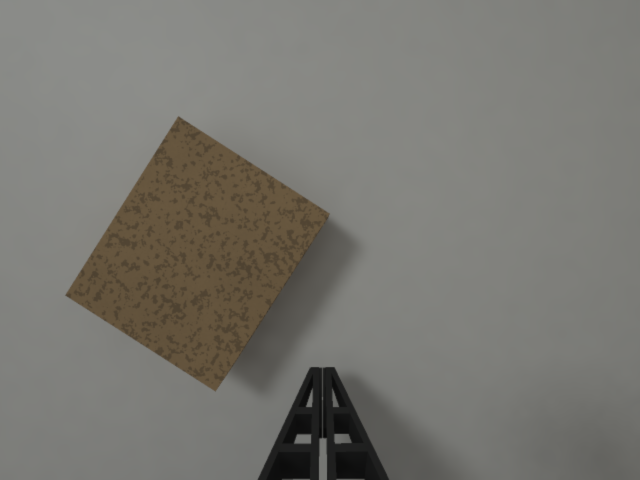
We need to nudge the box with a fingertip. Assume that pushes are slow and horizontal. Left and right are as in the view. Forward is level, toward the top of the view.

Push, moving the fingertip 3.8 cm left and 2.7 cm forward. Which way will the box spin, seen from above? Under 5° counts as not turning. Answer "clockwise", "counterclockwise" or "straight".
clockwise

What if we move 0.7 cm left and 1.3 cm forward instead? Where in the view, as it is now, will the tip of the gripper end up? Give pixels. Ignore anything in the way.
(305, 339)

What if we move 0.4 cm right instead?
(331, 372)

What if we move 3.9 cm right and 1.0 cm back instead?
(419, 396)

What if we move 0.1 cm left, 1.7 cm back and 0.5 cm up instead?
(320, 424)
